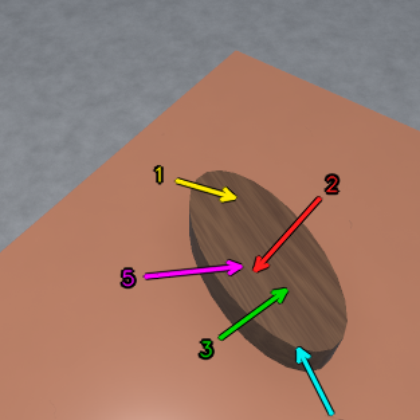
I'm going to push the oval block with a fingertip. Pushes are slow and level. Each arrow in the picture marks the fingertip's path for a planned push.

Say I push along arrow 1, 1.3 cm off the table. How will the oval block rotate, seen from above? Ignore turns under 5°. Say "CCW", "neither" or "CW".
CW
